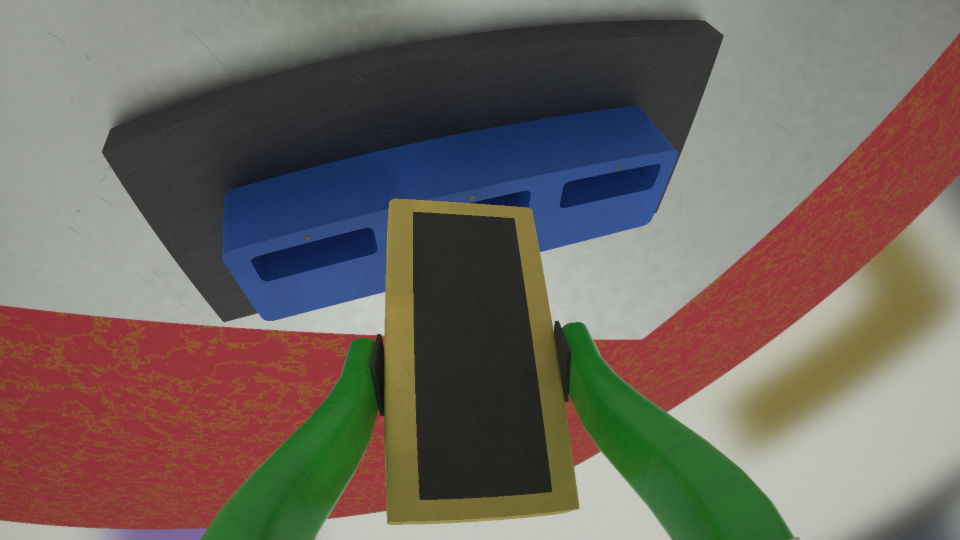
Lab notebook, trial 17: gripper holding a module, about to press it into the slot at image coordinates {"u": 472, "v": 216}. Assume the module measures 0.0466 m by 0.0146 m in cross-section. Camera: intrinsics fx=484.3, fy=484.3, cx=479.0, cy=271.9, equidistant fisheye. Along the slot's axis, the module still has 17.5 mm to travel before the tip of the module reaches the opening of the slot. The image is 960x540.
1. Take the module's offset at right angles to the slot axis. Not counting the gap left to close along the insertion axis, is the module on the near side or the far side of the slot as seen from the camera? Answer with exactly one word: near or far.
near
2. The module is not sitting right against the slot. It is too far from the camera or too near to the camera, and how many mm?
Too near to the camera, by 24 mm.
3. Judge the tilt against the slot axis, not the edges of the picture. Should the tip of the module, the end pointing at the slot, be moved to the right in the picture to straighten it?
No
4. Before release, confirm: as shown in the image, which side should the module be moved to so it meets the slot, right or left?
Right
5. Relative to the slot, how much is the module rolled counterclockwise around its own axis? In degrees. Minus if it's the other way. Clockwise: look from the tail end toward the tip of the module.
-10.3
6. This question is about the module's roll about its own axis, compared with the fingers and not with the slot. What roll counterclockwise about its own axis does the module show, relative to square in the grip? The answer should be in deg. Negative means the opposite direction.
-12.2
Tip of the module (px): (459, 217)
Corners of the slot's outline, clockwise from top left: (409, 216), (531, 189), (527, 216), (413, 244)
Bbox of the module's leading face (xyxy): [387, 198, 534, 234]
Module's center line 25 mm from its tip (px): (464, 282)
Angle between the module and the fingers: 33.8°
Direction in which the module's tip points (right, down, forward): [-0.08, -0.84, 0.53]
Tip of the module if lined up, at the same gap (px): (486, 250)
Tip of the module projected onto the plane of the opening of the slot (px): (445, 181)
